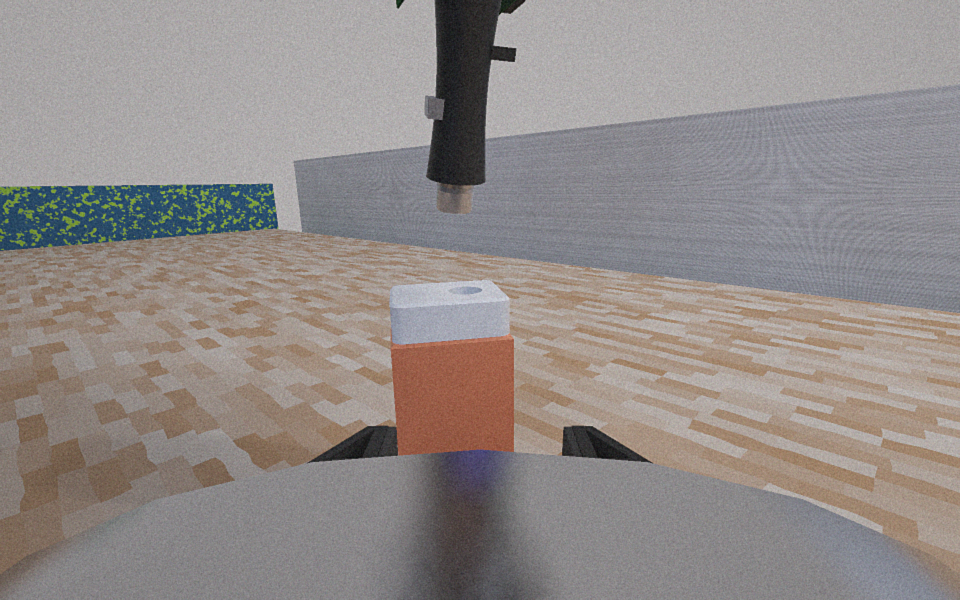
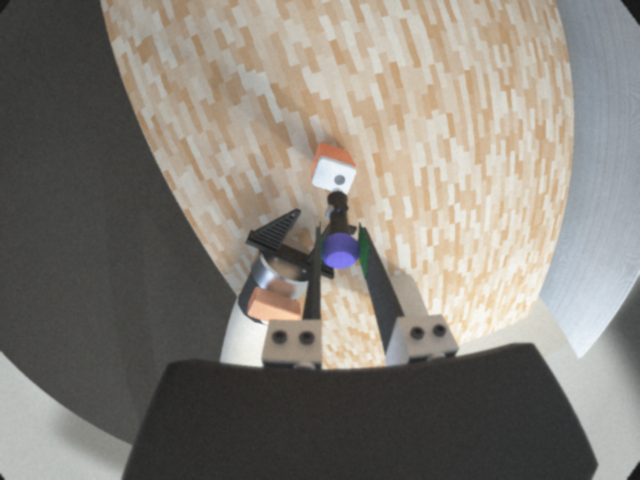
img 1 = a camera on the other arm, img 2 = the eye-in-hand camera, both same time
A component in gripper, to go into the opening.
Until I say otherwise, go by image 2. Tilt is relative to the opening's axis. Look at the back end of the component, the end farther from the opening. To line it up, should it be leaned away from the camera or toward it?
Toward it

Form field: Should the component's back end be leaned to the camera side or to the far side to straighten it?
The back end should be leaned 14° to the camera side.

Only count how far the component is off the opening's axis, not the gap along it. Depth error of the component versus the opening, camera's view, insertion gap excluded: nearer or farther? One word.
farther

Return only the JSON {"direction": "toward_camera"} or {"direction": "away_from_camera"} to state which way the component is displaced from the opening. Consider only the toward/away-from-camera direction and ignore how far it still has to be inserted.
{"direction": "away_from_camera"}

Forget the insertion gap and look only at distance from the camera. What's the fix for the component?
Move it toward the camera.

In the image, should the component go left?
No

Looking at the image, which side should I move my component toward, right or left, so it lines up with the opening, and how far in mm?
Right, 4 mm

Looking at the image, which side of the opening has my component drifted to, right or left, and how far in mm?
Left, 4 mm

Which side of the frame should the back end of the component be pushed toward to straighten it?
Right
